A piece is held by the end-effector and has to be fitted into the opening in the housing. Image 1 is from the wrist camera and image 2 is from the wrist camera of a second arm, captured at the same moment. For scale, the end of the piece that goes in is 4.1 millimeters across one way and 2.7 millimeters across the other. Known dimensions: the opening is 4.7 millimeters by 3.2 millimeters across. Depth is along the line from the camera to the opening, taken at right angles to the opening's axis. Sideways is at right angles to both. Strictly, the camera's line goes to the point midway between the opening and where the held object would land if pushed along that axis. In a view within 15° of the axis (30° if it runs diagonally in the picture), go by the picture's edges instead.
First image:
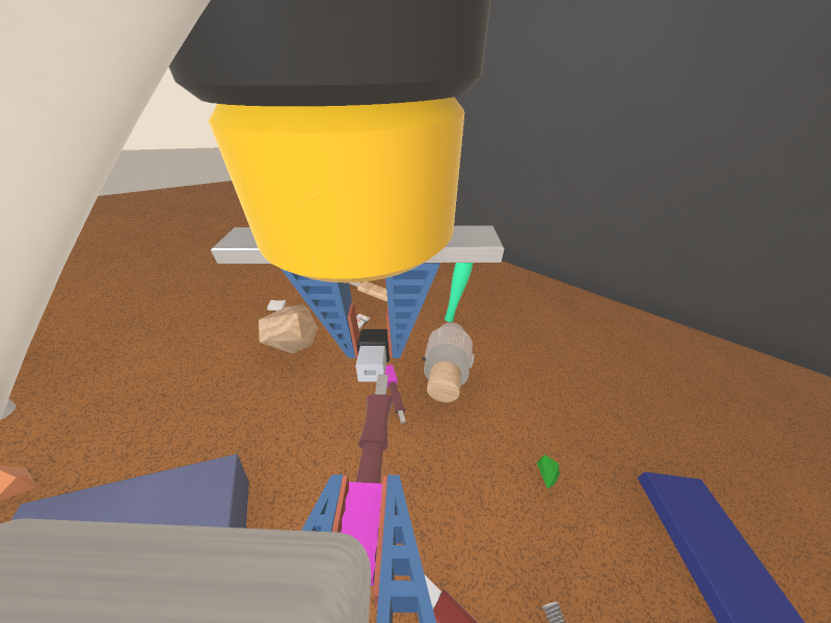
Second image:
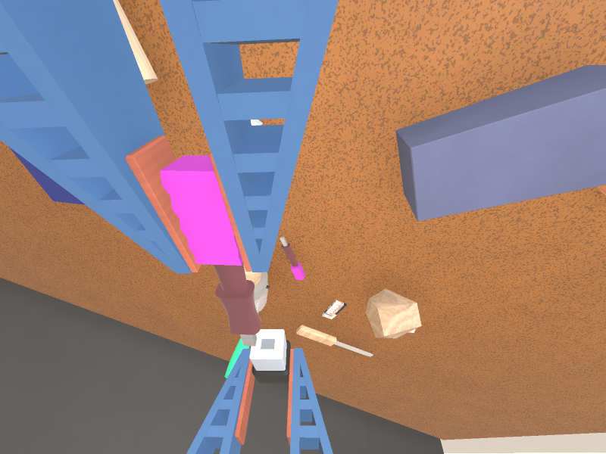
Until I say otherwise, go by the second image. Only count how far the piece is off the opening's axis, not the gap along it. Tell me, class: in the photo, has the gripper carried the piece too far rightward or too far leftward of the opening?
It has carried it too far leftward.
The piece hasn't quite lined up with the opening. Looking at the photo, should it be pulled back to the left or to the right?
It should be pulled back to the right.
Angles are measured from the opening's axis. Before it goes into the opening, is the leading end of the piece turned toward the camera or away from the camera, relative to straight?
toward
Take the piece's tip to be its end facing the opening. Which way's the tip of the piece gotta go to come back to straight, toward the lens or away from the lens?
Away
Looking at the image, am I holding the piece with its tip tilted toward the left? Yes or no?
Yes
